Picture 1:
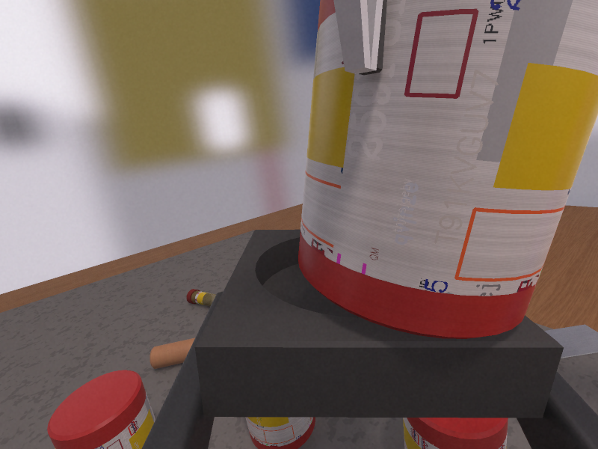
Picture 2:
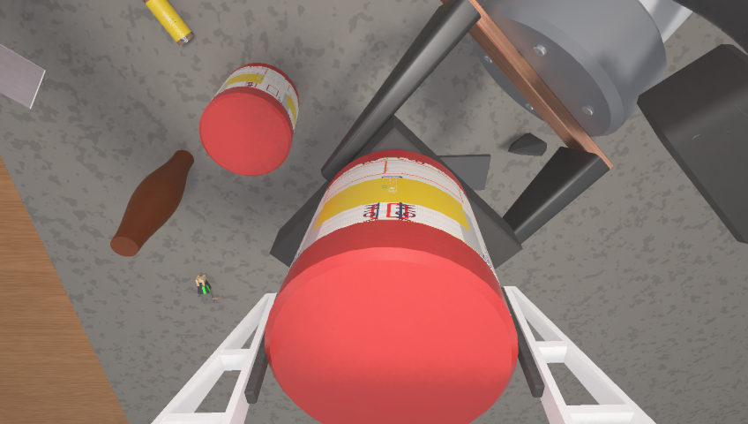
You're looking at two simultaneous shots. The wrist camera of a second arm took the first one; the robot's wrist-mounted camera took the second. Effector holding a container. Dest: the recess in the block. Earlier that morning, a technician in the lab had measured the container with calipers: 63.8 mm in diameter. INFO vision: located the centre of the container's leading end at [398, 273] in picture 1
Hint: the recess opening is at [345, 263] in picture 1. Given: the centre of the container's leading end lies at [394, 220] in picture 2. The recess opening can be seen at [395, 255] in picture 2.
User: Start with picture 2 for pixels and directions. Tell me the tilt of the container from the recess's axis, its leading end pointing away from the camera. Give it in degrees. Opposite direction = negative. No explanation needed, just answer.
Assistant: +4

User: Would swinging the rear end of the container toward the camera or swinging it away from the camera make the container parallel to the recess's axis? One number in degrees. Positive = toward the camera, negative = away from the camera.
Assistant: -4

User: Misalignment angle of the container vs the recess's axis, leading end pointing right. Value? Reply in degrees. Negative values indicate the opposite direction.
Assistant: +3

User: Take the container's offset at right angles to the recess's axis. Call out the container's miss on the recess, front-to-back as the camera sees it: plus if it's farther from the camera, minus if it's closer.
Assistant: -20.1 mm

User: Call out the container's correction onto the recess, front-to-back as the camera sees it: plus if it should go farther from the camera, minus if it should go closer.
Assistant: +20.1 mm

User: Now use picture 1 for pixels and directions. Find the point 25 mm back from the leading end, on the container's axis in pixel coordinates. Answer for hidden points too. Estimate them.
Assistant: [414, 194]

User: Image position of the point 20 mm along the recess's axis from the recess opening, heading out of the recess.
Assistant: [348, 209]

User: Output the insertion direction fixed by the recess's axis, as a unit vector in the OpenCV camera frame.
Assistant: [0.01, 0.96, 0.28]

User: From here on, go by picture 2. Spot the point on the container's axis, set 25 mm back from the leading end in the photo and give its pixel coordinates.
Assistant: [393, 250]

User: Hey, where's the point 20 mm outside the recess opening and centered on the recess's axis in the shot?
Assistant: [397, 283]

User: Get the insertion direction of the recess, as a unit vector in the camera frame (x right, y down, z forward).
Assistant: [0.01, -0.49, 0.87]

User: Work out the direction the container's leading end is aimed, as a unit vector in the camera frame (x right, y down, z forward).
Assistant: [0.07, -0.42, 0.90]

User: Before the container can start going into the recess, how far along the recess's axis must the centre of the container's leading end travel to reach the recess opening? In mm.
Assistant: 3.1 mm

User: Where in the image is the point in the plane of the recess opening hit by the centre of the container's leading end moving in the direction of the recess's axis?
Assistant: [394, 217]

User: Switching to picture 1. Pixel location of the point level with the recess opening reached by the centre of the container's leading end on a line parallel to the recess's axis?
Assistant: [398, 281]
